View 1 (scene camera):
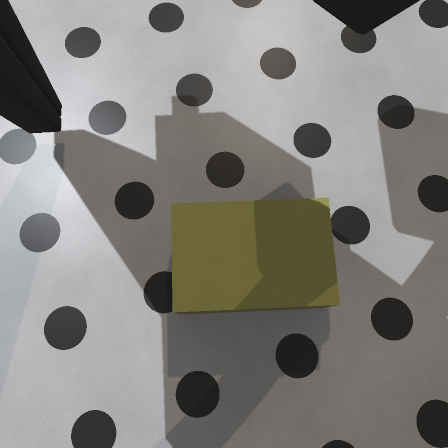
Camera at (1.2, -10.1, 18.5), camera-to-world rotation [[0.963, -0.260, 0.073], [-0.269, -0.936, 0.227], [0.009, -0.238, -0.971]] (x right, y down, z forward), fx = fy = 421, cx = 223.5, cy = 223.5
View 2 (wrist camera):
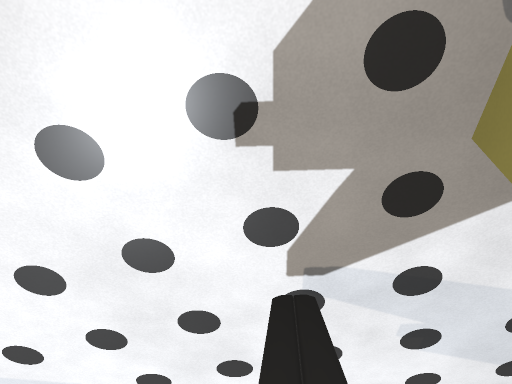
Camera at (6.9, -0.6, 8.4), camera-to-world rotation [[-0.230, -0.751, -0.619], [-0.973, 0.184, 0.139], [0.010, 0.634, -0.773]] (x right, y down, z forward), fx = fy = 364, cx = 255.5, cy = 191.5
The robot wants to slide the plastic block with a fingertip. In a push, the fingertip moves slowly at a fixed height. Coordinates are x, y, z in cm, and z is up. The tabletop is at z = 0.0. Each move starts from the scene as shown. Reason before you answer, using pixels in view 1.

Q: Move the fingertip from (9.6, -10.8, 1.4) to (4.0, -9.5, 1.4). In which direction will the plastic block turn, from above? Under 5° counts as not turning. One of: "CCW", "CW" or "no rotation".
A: Center of mass: (250, 258)
Path: (426, 287) to (282, 294)
Looking along the push, its line passes 1.5 cm left of the center of mass.
Pushing on the left turns it clockwise.
Answer: CW

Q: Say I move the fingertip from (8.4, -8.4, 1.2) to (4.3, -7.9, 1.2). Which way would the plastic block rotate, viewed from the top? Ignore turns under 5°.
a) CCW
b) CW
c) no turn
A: Center of mass: (250, 258)
Path: (375, 240) to (278, 255)
The line of the push goes through the center of mass.
That leaves almost no lever to turn it.
Answer: c

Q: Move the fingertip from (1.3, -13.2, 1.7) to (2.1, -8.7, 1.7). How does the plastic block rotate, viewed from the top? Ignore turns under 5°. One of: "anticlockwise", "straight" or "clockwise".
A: Center of mass: (250, 258)
Path: (244, 410) to (232, 285)
Looking along the push, its line passes 0.9 cm left of the center of mass.
Pushing on the left turns it clockwise.
Answer: clockwise

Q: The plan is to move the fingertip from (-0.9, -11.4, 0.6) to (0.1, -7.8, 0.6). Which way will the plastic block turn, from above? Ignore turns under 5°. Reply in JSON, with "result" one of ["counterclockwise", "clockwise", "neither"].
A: Center of mass: (250, 258)
Path: (179, 373) to (181, 281)
Looking along the push, its line passes 2.9 cm left of the center of mass.
Pushing on the left turns it clockwise.
Answer: {"result": "clockwise"}

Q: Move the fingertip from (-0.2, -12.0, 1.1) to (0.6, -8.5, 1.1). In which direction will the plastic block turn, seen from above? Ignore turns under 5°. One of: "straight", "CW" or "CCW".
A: Center of mass: (250, 258)
Path: (199, 386) to (196, 292)
Looking along the push, its line passes 2.3 cm left of the center of mass.
Pushing on the left turns it clockwise.
Answer: CW
